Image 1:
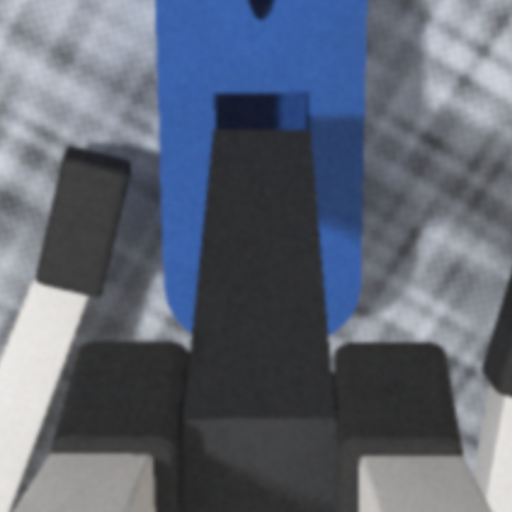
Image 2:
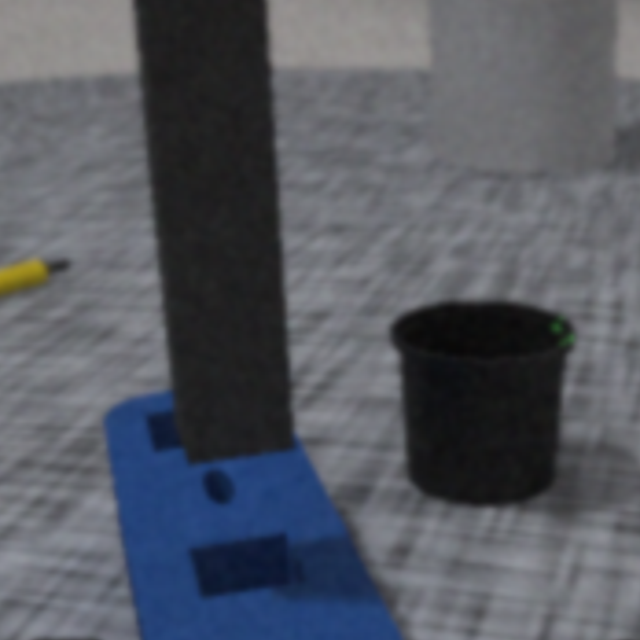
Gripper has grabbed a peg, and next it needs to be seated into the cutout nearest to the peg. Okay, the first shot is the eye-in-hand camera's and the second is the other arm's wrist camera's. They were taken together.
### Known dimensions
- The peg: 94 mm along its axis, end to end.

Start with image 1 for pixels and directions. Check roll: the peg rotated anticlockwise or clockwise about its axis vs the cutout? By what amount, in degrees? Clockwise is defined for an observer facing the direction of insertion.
0°

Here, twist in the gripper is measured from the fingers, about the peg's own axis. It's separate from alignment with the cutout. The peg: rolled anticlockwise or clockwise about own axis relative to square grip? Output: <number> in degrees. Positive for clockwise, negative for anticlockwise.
0
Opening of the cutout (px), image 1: x=262, y=140
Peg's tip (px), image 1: x=261, y=177
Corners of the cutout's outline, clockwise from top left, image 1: x=215, y=94, x=309, y=93, x=308, y=184, x=216, y=185
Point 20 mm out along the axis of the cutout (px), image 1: x=261, y=179
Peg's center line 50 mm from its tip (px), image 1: x=261, y=307
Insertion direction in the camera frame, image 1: [0.01, -0.43, 0.90]
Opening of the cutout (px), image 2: x=245, y=562
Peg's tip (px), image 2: x=233, y=436
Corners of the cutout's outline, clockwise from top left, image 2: x=188, y=546, x=285, y=531, x=306, y=580, x=202, y=597
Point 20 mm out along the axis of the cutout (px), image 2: x=233, y=430
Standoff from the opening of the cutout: 19.0 mm
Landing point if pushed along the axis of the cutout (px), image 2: x=245, y=562
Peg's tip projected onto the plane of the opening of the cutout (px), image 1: x=262, y=139
